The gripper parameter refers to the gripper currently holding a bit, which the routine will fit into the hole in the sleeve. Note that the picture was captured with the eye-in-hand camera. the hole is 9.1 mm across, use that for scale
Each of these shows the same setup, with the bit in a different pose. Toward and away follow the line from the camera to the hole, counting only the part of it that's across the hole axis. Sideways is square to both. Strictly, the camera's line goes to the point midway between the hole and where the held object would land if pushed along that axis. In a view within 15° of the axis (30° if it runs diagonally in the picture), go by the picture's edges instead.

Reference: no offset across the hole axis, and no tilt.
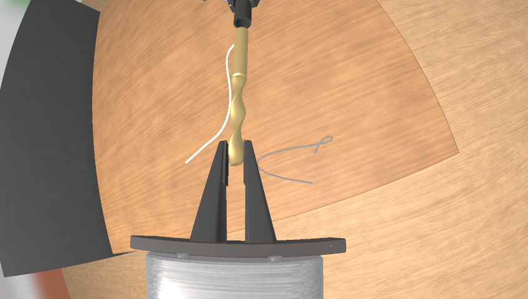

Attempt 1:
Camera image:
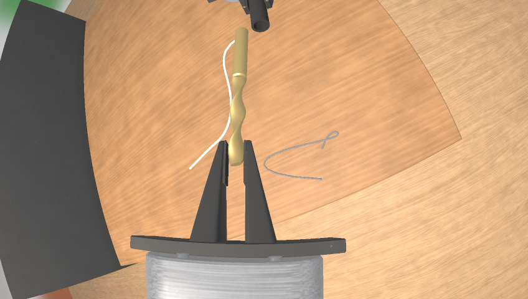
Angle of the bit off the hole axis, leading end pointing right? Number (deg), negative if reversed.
4.7

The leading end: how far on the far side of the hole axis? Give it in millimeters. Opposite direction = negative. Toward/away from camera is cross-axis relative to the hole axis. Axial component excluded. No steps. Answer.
2.2

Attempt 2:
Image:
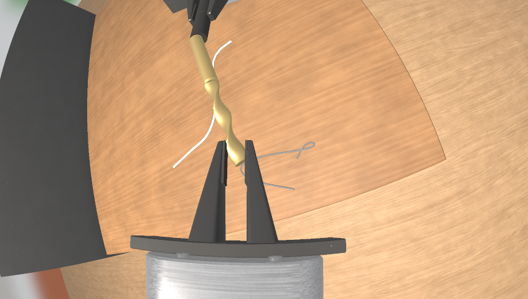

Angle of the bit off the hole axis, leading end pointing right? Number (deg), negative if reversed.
-19.8

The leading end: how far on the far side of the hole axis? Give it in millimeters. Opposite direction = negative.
-4.6

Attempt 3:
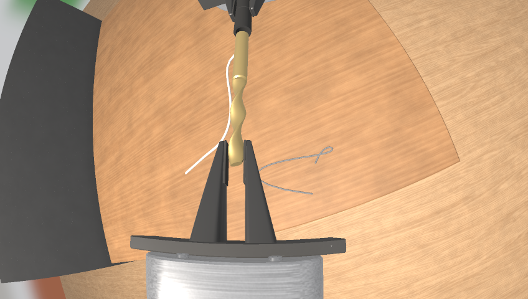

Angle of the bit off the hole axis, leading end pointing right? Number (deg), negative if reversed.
0.0

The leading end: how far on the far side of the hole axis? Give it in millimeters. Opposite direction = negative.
0.0

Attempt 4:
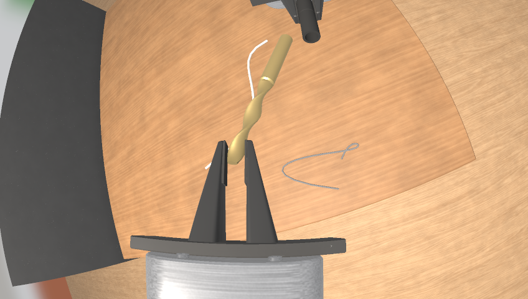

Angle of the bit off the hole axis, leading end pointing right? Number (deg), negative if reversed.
19.4

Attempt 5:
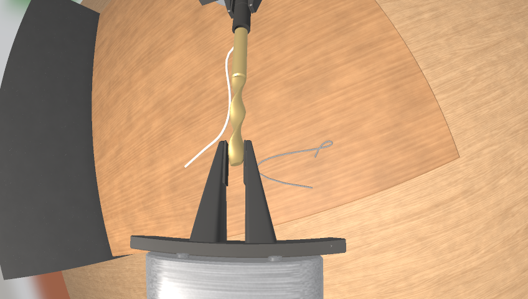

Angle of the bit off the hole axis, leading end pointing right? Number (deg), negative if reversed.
-0.3

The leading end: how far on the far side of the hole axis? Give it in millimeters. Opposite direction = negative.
0.0

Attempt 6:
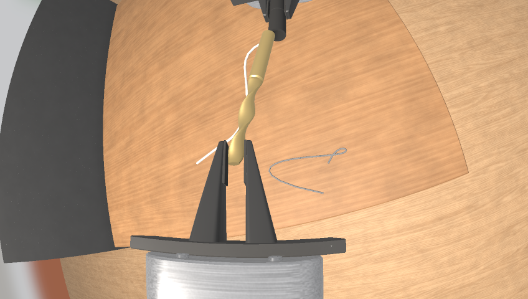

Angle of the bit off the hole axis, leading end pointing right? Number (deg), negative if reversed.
8.0

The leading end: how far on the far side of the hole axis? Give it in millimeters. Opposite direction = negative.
-2.6
